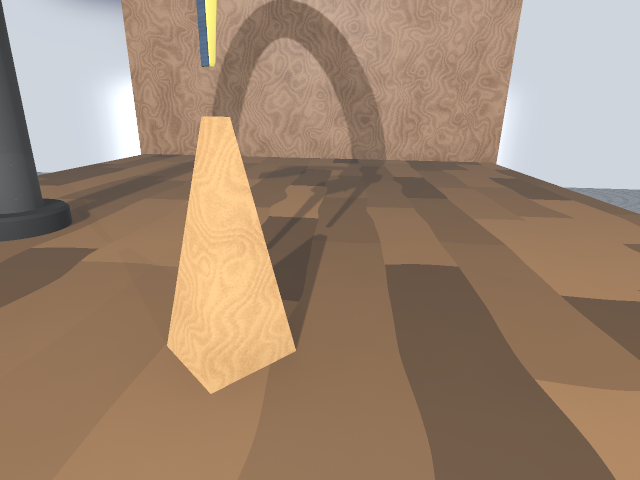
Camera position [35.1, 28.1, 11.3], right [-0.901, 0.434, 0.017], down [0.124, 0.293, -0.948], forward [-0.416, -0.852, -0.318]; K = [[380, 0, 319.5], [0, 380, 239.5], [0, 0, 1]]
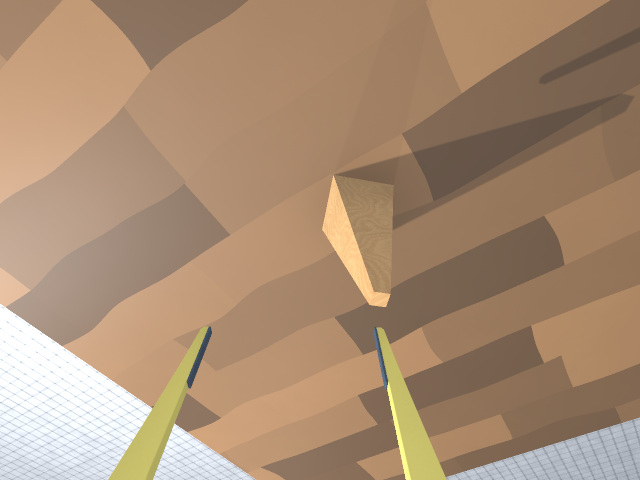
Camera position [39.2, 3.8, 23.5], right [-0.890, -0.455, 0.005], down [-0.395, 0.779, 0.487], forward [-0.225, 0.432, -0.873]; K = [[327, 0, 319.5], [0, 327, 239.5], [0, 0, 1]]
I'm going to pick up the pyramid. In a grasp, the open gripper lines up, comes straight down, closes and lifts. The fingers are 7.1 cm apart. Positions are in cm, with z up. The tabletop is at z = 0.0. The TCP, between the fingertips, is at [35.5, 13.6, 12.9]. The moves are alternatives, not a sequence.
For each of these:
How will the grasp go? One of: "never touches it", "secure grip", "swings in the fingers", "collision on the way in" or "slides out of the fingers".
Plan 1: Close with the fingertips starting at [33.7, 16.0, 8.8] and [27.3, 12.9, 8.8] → never touches it
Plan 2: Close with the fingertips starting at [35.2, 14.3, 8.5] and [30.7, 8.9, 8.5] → slides out of the fingers
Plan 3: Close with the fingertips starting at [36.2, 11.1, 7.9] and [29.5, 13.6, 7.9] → slides out of the fingers
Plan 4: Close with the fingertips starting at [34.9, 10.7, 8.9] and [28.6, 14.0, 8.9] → slides out of the fingers
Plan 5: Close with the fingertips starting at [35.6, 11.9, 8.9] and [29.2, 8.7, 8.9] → never touches it
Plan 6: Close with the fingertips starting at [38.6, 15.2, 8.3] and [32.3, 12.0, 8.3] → collision on the way in
